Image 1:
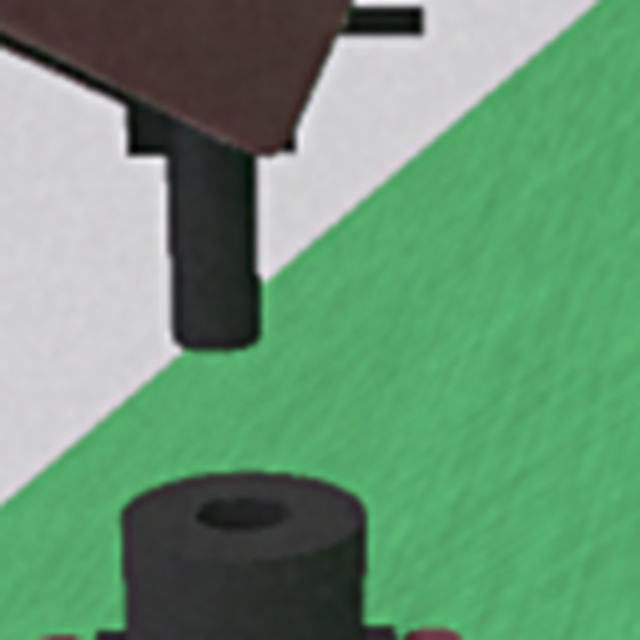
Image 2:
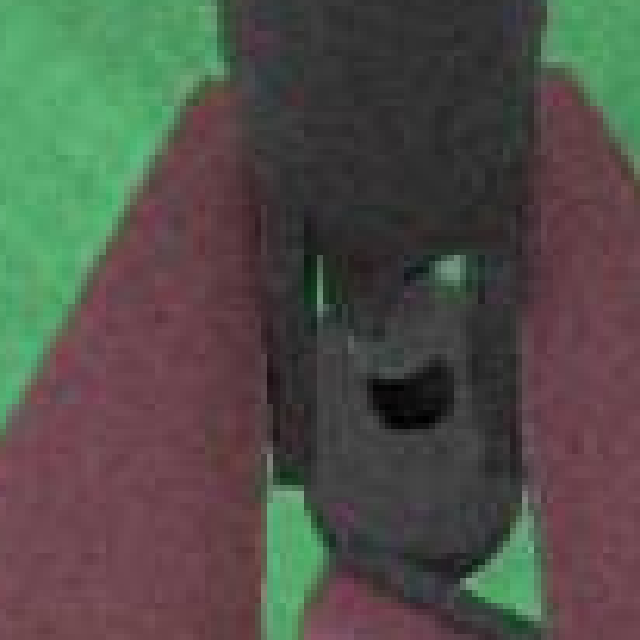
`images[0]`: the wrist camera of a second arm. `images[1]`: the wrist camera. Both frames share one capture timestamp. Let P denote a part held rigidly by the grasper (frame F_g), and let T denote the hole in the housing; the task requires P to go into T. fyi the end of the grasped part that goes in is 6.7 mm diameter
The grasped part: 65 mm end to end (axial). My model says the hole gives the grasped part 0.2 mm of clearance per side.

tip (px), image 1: [216, 340]
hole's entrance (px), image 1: [243, 513]
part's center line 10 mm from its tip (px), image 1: [212, 204]
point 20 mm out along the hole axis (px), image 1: [237, 250]
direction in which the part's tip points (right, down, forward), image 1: [0.01, 0.93, 0.36]
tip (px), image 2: [392, 336]
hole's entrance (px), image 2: [411, 386]
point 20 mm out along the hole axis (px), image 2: [409, 281]
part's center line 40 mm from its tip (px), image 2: [383, 71]
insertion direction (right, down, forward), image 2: [0.01, 0.51, 0.86]
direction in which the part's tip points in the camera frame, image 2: [0.01, 0.51, 0.86]
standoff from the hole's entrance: 13.2 mm
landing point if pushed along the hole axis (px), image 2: [394, 402]
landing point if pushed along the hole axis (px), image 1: [220, 510]

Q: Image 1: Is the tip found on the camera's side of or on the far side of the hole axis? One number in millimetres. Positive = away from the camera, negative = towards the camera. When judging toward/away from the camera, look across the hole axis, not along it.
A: 0.7

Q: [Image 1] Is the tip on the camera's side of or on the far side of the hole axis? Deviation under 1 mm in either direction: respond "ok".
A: ok

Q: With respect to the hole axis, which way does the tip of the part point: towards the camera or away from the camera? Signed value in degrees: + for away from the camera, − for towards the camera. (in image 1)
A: 0

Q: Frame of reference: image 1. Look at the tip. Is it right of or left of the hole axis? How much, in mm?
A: left, 1.7 mm

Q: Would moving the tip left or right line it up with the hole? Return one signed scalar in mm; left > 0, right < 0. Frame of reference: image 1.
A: -1.7
